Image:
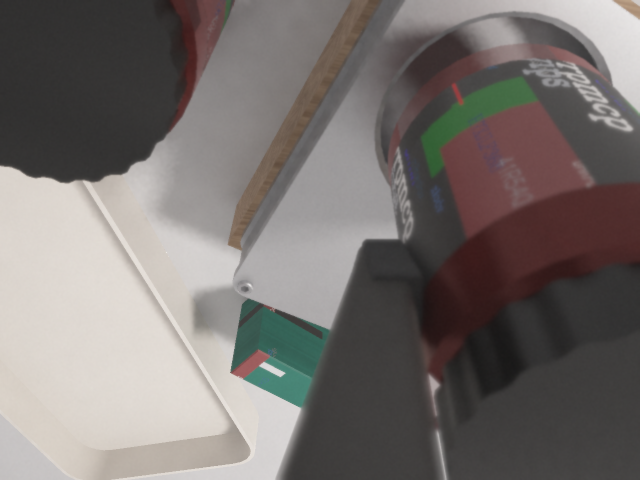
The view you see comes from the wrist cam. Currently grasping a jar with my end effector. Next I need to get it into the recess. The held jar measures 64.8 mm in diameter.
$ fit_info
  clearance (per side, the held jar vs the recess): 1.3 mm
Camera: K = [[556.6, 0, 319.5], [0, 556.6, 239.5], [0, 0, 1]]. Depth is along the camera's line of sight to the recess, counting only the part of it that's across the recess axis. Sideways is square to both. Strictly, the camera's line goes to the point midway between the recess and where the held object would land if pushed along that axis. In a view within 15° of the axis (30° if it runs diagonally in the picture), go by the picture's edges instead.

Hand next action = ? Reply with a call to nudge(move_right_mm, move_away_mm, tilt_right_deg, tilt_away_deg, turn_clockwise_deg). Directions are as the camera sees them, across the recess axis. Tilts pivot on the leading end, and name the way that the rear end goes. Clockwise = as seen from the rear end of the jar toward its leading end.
nudge(0.5, -0.4, 0, 0, 0)
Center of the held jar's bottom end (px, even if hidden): (498, 152)
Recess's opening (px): (491, 131)
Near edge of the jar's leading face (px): (457, 65)
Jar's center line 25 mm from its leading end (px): (521, 201)
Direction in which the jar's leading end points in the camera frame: [0.01, -0.63, 0.78]
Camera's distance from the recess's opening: 18.2 cm
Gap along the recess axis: 11 mm
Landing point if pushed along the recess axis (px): (490, 133)
